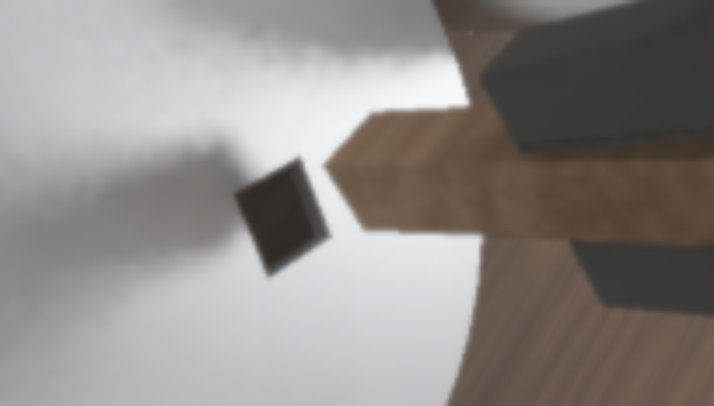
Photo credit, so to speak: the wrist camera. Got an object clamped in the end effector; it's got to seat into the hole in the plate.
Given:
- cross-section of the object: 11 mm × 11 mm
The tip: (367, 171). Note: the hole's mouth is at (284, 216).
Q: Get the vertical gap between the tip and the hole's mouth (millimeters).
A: 12.2
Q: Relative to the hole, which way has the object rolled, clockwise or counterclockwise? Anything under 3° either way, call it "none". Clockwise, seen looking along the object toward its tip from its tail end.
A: counterclockwise
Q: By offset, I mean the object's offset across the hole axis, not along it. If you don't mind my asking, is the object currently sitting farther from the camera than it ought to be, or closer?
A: farther
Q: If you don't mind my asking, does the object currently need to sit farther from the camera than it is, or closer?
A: closer
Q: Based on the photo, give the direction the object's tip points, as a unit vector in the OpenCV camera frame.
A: [-0.73, -0.03, 0.69]
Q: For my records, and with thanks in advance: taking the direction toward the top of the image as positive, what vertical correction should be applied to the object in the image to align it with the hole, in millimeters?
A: -5.3 mm
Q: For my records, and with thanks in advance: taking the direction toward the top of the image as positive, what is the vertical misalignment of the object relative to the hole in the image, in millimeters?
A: +5.3 mm
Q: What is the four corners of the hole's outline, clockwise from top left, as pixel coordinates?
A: (232, 193), (300, 154), (332, 237), (267, 279)
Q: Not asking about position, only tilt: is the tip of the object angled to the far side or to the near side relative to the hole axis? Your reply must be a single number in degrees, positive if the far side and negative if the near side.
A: -0.9
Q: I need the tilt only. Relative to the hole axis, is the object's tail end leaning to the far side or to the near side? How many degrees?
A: 0.9° to the far side
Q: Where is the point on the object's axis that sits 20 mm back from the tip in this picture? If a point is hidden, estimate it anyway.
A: (484, 170)
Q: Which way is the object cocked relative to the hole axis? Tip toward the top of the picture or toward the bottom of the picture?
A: up
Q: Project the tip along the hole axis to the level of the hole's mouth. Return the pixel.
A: (305, 174)
